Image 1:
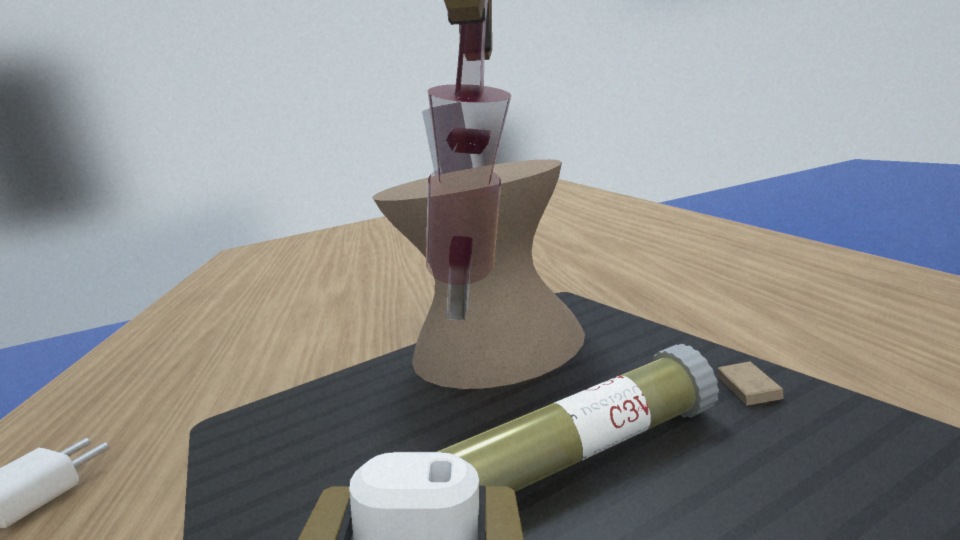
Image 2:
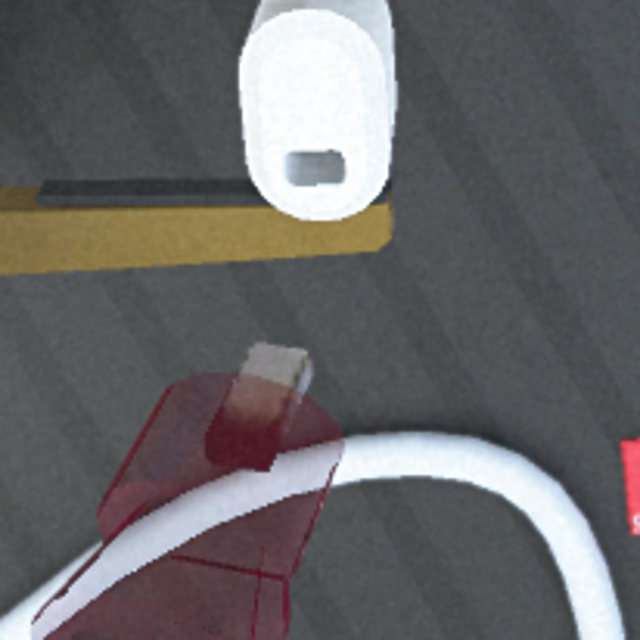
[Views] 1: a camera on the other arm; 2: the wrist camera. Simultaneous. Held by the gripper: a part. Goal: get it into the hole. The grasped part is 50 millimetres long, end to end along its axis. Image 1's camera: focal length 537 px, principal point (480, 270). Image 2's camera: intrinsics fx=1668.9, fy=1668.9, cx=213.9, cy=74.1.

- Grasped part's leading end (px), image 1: (457, 311)
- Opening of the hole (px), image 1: (440, 470)
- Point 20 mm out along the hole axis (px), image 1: (437, 364)
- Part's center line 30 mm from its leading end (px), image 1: (468, 117)
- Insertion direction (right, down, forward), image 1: [0.00, 0.96, 0.28]
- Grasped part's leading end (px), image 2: (281, 360)
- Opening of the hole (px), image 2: (314, 169)
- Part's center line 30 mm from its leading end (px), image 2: (153, 625)
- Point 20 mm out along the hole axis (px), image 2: (293, 269)
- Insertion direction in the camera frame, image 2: [0.15, -0.38, 0.91]
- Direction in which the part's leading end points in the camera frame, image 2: [0.32, -0.44, 0.84]
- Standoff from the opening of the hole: 29.2 mm
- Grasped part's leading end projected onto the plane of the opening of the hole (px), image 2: (314, 200)
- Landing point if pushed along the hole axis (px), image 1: (459, 471)
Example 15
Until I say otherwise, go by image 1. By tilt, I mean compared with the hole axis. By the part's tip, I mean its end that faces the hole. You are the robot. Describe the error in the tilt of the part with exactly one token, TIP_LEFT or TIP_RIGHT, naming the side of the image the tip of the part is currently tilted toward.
TIP_LEFT
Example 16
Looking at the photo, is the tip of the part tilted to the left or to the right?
To the left.
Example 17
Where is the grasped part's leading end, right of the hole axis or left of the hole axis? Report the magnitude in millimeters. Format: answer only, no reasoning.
Right, 3.3 mm
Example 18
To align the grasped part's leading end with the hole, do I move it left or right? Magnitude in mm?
Left, 3.3 mm
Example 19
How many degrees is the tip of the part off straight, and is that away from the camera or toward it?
11°, away from the camera
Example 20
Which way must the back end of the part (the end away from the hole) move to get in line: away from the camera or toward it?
Away from the camera
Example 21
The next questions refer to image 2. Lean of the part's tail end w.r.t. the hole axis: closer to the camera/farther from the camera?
Farther
